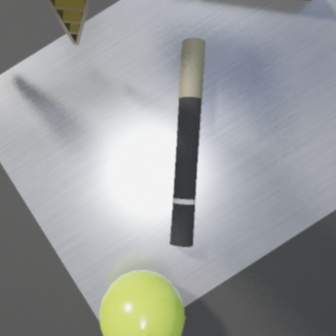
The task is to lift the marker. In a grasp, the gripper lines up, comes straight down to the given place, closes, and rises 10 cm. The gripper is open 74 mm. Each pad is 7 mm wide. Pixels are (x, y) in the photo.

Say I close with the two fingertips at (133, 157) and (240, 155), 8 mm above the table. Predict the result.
It's held firmly, and lifts cleanly.
